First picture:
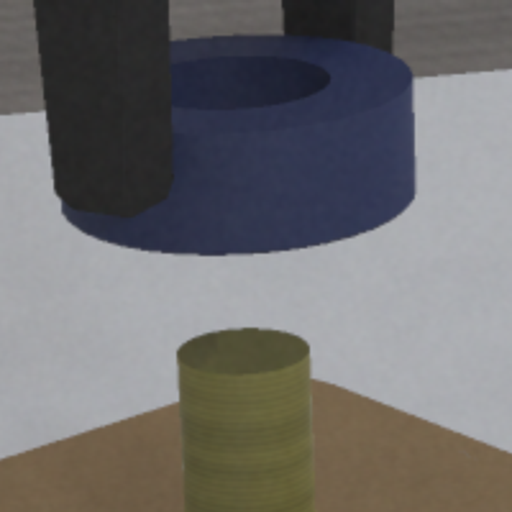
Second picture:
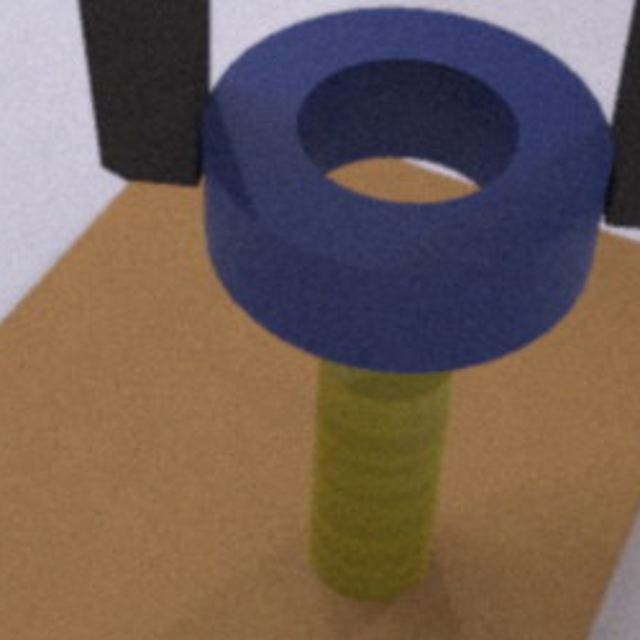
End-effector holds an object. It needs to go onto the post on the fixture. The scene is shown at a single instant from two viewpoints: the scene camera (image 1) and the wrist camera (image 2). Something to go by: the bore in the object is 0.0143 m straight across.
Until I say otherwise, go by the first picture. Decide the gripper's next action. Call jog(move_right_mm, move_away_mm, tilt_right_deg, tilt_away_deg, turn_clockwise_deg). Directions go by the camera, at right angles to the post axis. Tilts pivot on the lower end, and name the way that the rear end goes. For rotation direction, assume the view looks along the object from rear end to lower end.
jog(-0.1, 0.1, 0, -1, 0)
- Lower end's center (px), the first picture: (238, 200)
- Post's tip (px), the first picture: (243, 350)
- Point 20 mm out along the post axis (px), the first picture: (232, 92)
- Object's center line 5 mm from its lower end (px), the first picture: (235, 134)
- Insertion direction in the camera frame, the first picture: [0.04, 0.91, 0.41]
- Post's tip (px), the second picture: (387, 348)
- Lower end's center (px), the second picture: (399, 227)
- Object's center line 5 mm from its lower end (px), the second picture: (403, 172)
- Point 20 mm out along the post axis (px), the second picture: (407, 136)
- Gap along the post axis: 11.8 mm
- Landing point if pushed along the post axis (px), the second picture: (388, 347)
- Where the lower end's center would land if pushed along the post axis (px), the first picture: (244, 351)
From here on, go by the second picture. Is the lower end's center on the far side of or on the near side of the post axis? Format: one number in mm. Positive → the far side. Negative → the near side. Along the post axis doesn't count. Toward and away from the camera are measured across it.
0.1
